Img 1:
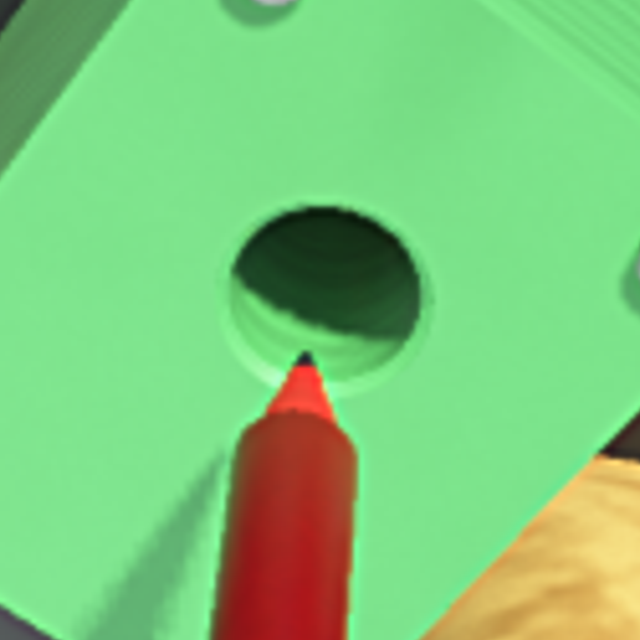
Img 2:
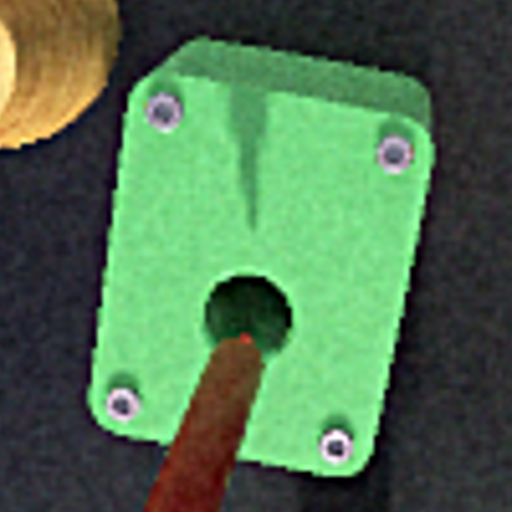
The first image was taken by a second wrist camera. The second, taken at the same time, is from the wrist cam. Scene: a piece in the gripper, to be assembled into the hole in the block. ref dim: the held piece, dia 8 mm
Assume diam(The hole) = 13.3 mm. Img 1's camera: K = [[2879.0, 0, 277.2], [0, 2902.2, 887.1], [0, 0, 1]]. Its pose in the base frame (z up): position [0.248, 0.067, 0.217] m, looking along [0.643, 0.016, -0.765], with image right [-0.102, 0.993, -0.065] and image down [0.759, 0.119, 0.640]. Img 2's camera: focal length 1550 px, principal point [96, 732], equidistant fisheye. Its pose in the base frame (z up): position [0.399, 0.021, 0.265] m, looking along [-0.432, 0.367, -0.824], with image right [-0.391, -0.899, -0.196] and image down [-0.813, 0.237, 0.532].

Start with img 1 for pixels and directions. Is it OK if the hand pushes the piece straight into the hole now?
Yes. It's lined up and straight, so slide it straight in.
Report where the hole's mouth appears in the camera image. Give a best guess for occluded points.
[323, 302]
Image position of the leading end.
[306, 355]
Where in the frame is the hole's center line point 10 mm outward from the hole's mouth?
[315, 377]
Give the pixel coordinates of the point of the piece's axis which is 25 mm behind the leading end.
[284, 570]
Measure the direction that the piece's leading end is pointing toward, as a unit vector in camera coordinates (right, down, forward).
[0.06, -0.64, 0.77]
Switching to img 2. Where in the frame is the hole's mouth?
[247, 317]
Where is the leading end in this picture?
[247, 336]
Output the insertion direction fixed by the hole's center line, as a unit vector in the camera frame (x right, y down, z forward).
[0.20, -0.53, 0.82]
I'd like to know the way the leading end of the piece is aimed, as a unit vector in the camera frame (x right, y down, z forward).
[0.20, -0.53, 0.82]
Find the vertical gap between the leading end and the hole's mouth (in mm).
8 mm
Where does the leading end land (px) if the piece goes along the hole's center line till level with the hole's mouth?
[253, 319]
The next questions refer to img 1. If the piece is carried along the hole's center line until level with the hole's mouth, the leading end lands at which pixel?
[313, 292]
